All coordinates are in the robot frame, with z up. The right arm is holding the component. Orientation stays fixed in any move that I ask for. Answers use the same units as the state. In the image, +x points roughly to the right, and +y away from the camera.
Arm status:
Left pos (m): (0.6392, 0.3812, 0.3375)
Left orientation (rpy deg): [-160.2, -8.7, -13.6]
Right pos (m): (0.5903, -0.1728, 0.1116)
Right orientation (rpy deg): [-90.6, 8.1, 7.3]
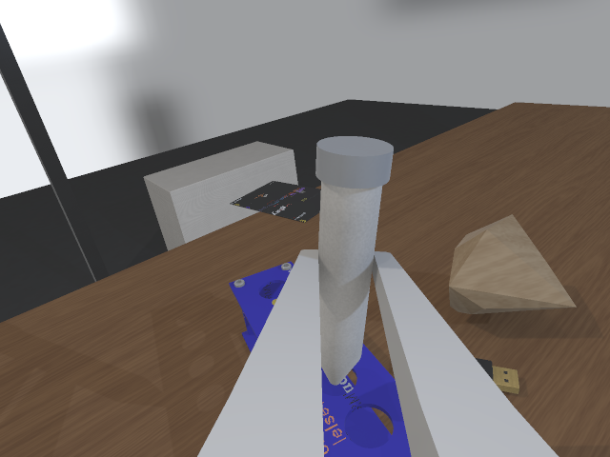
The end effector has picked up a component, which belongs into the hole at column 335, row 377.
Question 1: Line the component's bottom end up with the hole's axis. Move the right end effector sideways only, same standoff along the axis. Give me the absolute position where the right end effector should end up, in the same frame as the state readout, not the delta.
(0.5888, -0.1613, 0.1116)
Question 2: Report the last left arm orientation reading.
[-160.2, -8.7, -13.6]
